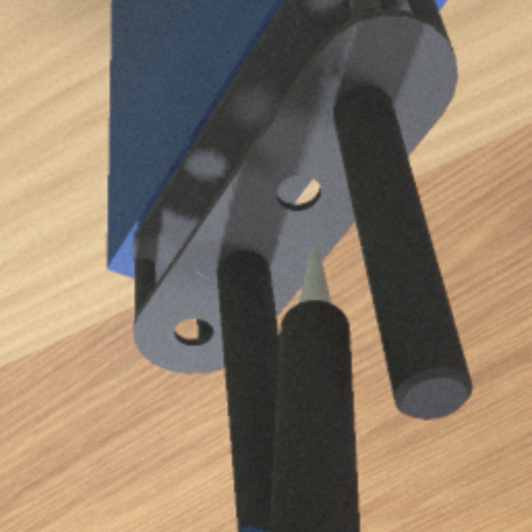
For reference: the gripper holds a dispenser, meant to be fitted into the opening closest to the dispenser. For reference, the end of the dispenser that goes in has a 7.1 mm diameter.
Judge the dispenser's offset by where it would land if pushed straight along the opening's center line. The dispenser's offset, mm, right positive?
1 mm

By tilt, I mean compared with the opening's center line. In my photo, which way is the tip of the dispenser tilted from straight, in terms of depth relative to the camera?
Away from the camera

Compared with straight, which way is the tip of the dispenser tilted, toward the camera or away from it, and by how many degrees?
Away from the camera, 15°

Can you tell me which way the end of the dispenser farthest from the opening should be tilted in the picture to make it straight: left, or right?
Right

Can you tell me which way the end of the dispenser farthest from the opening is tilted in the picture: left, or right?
Left

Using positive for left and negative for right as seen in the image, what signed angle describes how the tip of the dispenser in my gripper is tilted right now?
-5°

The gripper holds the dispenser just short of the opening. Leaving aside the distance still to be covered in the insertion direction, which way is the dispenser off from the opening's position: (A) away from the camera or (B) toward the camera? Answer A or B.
B
